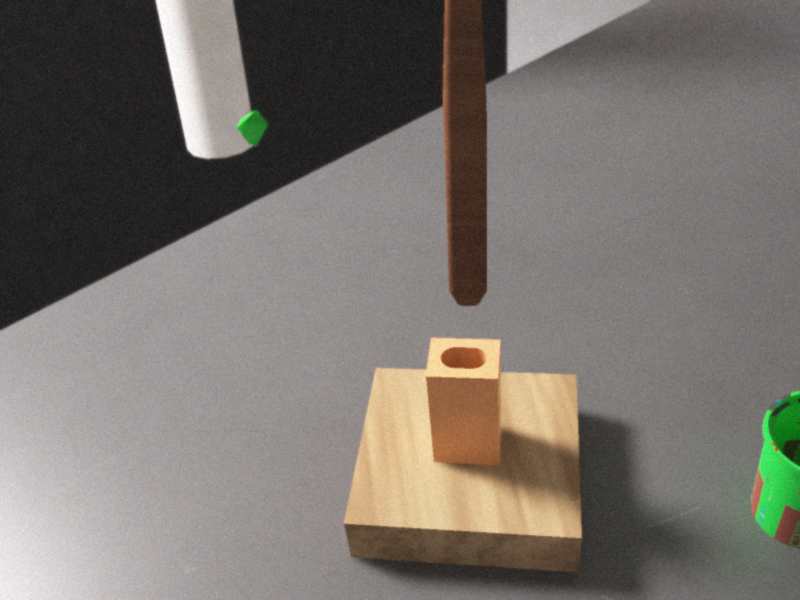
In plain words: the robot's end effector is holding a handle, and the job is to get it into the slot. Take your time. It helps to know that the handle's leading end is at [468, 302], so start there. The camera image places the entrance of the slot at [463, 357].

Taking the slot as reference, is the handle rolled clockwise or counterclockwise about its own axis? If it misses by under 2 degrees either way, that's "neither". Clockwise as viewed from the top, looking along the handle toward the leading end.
neither

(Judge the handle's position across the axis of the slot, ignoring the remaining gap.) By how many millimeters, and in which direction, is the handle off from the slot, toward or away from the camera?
2 mm toward the camera

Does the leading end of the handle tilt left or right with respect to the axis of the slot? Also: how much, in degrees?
left, 1 degree

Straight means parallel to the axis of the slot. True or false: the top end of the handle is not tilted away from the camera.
False

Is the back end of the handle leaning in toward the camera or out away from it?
away

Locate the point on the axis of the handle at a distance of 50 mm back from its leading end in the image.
[465, 123]

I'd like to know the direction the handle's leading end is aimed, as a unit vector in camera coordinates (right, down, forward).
[0.06, 0.83, 0.56]

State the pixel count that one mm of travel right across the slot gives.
3.5

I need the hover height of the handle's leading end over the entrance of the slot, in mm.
23 mm

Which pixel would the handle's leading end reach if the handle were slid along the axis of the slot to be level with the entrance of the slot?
[470, 362]
